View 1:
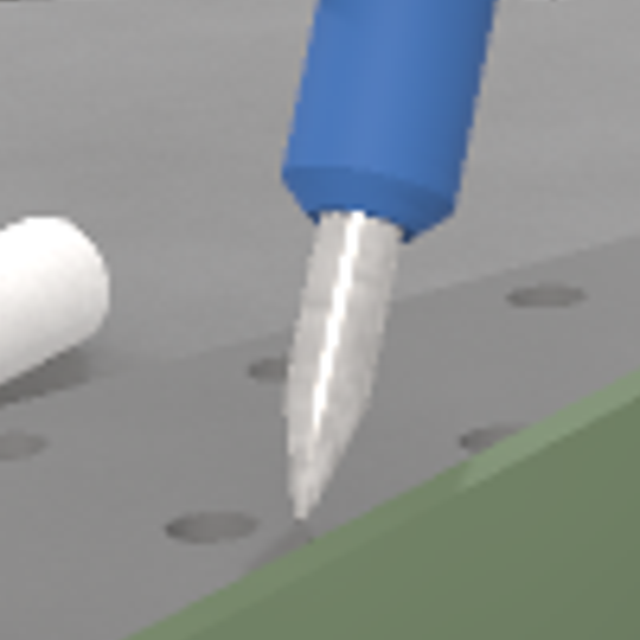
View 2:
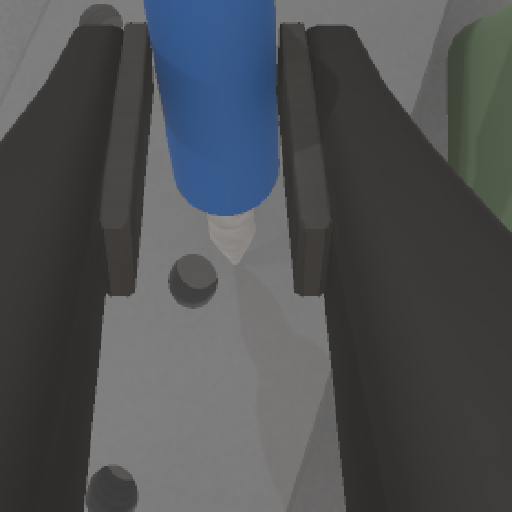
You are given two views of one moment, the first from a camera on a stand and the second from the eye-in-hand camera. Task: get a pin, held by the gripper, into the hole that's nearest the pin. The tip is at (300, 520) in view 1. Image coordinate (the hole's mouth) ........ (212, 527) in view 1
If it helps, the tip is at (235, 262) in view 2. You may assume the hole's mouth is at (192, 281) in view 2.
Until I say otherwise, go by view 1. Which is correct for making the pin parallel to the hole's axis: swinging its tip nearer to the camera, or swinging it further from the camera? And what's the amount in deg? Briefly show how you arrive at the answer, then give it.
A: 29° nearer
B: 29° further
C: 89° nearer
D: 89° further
If it were straight, the pin would be seen about 71° from end-on
It's seen about 100° from end-on
Its tail end leans 100 - 71 = 29° further from the camera, so its tip points nearer to the camera
Answer: B
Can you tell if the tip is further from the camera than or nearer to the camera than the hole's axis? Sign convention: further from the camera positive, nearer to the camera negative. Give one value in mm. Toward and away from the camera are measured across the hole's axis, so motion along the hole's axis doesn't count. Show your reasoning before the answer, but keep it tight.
Tip at (300, 520), hole at (212, 527)
Gap along the axis ≈ 0.4 mm
Pushed straight in, it lands at (301, 526)
Its miss has a component of 5.0 px nearer to the camera
Scale that way ≈ 5.56 px/mm
Offset = 5.0 / 5.56 = 0.9 mm
Answer: -0.9
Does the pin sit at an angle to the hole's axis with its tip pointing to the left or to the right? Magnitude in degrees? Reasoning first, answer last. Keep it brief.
Tip at (300, 520)
30 mm back along its center line: (400, 36)
If it were straight, that would be at (268, 17)
The difference has a component of 136.0 px to the right
At about 17.23 px/mm, that's 136.0 / 17.23 = 7.9 mm
Its tail end leans asin(7.9 / 30) = 15° that way, so its tip points to the left
Answer: left, 15°
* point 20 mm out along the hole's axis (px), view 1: (189, 196)
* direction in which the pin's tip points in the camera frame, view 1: [-0.19, 0.96, -0.22]
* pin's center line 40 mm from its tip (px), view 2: (213, 32)
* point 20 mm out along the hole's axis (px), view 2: (179, 318)
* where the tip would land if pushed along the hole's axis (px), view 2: (235, 261)
